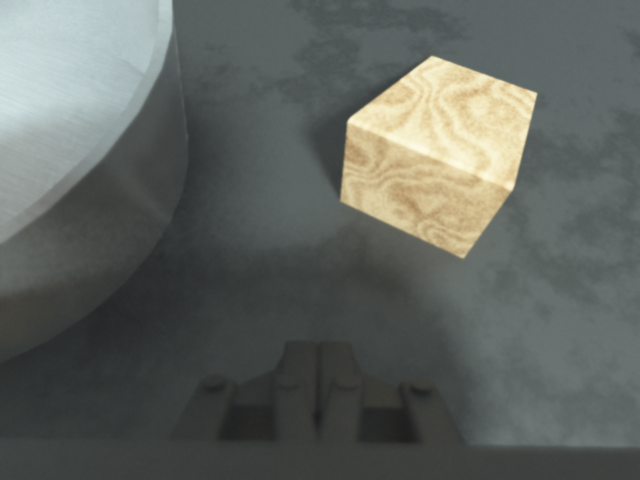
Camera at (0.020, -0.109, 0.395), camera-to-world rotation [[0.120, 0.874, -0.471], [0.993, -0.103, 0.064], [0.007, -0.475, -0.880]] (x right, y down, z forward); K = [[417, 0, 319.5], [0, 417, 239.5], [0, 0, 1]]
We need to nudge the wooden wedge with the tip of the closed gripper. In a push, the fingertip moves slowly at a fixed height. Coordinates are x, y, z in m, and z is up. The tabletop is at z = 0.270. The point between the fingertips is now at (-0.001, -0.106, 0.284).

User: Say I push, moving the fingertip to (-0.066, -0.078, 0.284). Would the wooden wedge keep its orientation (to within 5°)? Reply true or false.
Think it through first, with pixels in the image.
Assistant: The push goes from (317, 371) to (377, 163).
In the image, it goes mostly up.
The center of mass is at (442, 143).
The push's line passes left of the center of mass.
Pushing up, left of the center of mass, turns it clockwise.
Answer: false

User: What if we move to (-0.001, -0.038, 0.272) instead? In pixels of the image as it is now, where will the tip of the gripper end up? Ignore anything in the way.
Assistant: (547, 351)

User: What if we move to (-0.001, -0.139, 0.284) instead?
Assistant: (189, 387)
